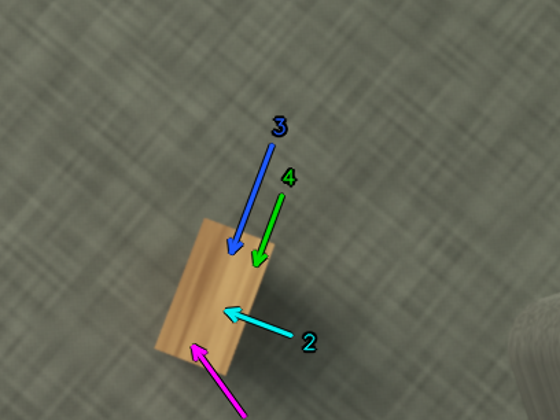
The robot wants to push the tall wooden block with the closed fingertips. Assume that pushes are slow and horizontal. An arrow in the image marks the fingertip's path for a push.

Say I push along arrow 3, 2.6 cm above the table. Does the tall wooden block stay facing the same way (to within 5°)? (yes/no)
yes
